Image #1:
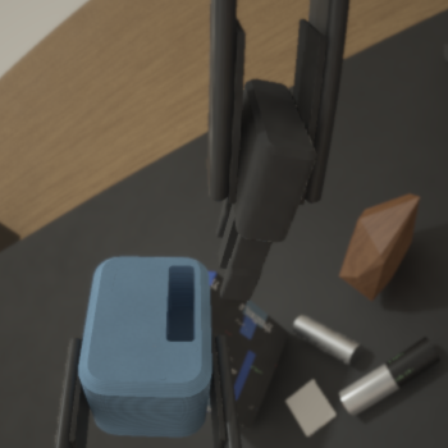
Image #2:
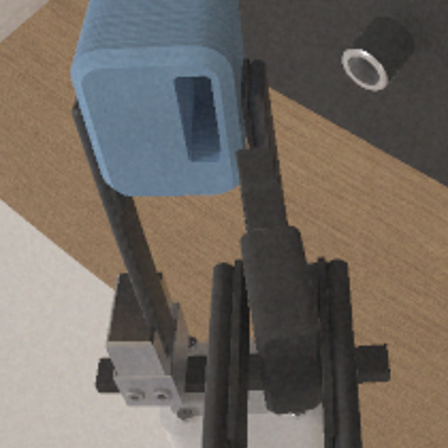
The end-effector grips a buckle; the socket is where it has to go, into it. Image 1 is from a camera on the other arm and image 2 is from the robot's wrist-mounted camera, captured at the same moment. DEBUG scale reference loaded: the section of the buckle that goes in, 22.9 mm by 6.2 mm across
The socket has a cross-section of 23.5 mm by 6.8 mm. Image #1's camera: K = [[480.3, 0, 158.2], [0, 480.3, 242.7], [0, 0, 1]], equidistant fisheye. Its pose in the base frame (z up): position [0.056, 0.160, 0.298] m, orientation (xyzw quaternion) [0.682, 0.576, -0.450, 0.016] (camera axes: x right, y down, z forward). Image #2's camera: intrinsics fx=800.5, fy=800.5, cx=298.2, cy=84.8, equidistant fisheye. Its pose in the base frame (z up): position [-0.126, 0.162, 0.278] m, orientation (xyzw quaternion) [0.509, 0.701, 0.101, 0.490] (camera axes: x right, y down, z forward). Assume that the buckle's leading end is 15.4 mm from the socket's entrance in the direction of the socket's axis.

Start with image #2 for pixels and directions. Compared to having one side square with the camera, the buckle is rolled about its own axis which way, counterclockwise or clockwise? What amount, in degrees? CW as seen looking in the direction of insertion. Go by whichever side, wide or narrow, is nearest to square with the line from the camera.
Clockwise, 3 deg

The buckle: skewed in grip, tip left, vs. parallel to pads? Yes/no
Yes

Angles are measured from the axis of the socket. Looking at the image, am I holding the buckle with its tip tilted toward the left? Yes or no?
Yes

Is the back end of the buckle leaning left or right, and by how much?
Right, 8°

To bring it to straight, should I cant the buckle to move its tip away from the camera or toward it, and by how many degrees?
Tip toward the camera, 3°

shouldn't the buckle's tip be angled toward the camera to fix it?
yes

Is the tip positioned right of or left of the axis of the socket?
Right
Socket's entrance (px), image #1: [181, 301]
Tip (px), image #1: [232, 263]
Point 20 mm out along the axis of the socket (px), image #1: [181, 244]
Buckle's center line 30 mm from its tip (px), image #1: [268, 148]
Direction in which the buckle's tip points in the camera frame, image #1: [-0.12, 0.72, 0.69]
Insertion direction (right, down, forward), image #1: [0.03, 0.70, 0.71]
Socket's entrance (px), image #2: [199, 121]
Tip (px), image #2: [257, 187]
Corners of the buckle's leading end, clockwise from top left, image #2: [234, 150], [271, 145], [278, 221], [245, 226]
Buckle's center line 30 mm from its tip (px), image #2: [284, 332]
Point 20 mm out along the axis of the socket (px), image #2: [192, 205]
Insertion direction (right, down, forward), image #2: [-0.02, -0.70, 0.72]
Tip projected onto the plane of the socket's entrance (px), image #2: [258, 124]
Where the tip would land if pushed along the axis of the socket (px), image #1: [226, 306]
